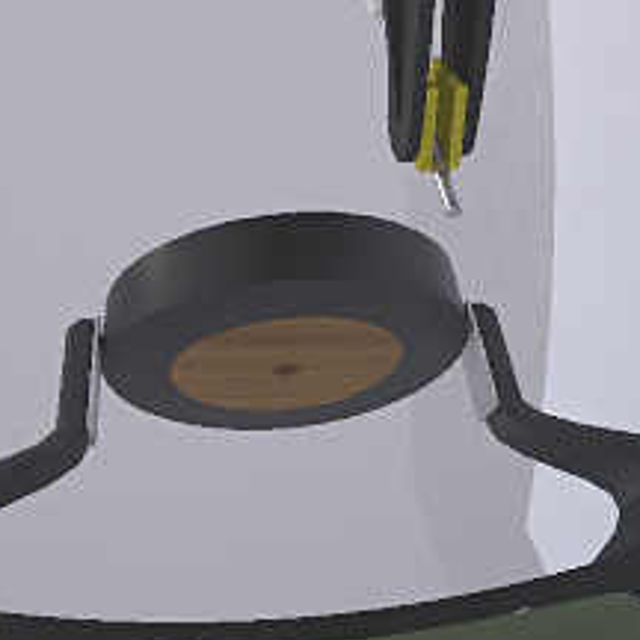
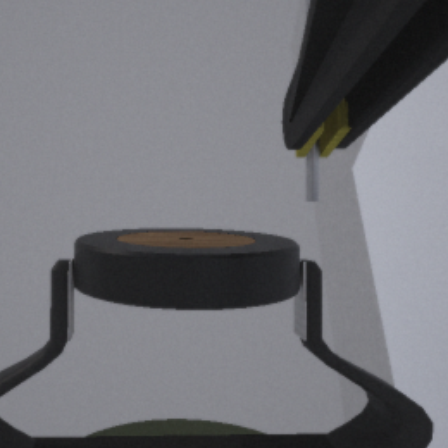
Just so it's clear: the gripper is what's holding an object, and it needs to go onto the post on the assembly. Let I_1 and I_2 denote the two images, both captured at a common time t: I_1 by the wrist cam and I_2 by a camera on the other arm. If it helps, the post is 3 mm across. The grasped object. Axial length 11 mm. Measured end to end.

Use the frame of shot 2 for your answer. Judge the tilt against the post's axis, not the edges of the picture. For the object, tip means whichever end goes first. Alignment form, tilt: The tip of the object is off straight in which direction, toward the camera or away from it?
The tip is off straight by 2.3° toward the camera.
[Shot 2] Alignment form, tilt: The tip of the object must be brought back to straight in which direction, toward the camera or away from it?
The tip must be brought back 2.3° away from the camera.
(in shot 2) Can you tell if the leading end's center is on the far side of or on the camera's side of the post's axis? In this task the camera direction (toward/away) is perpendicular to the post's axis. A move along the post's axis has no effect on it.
far side
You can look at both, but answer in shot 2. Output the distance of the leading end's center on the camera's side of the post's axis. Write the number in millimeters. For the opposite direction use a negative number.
-4.2
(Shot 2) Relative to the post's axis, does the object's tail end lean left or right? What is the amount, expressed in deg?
0.6° left
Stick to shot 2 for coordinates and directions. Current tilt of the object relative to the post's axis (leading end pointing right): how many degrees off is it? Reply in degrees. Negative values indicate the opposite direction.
0.6
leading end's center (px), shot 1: [281, 309]
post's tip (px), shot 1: [455, 213]
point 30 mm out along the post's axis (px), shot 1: [505, 375]
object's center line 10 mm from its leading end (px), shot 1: [286, 365]
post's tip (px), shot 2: [312, 201]
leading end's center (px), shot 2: [185, 238]
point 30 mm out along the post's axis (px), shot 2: [313, 333]
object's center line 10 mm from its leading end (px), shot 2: [185, 279]
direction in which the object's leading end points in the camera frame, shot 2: [0.01, -1.00, -0.01]
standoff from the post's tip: 9.4 mm
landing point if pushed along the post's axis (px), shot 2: [186, 200]
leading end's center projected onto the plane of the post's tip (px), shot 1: [276, 261]
